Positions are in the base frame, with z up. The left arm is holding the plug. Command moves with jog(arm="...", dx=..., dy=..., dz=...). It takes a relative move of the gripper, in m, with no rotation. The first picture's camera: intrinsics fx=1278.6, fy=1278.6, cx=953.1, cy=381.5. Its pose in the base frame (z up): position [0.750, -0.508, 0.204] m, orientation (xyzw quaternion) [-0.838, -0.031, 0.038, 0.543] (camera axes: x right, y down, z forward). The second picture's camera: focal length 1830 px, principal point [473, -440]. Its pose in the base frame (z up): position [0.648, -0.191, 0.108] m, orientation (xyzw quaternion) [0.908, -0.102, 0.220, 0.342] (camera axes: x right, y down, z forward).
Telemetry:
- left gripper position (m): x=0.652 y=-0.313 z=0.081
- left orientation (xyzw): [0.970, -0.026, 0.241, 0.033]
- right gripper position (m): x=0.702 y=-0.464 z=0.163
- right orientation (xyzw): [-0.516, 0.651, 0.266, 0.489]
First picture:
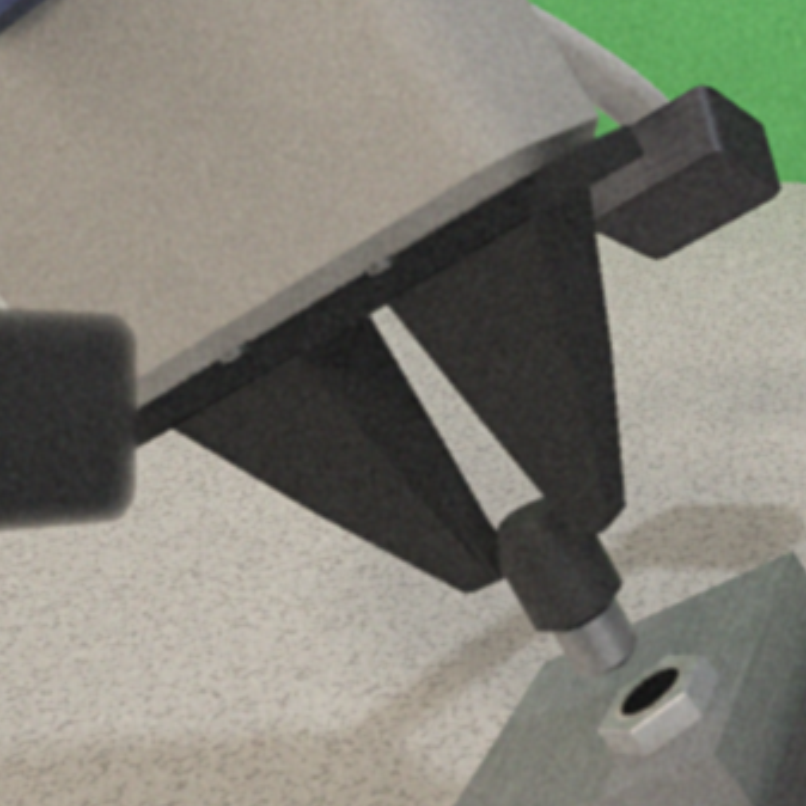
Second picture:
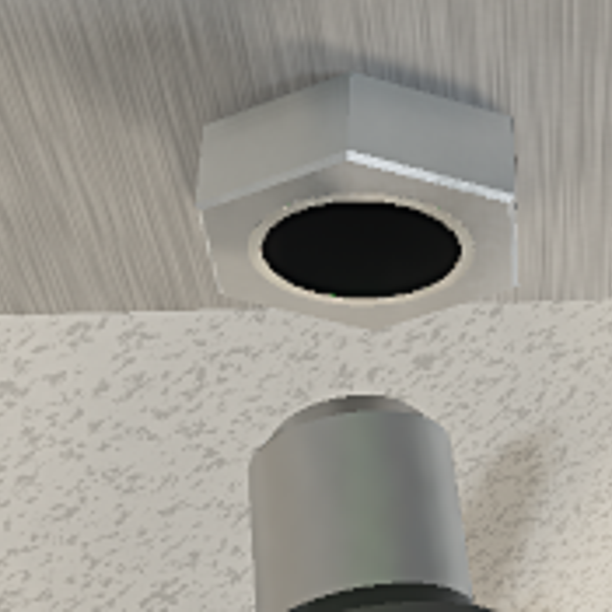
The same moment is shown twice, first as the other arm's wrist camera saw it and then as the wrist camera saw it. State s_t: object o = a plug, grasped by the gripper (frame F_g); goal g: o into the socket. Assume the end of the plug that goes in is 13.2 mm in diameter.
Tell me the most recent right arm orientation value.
[-0.516, 0.651, 0.266, 0.489]

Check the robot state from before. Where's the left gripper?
x=0.652 y=-0.313 z=0.081

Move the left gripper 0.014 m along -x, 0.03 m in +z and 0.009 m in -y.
jog(arm="left", dx=-0.014, dy=-0.009, dz=0.030)

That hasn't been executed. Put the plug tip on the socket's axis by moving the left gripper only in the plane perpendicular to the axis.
jog(arm="left", dx=0.001, dy=0.003, dz=0.000)
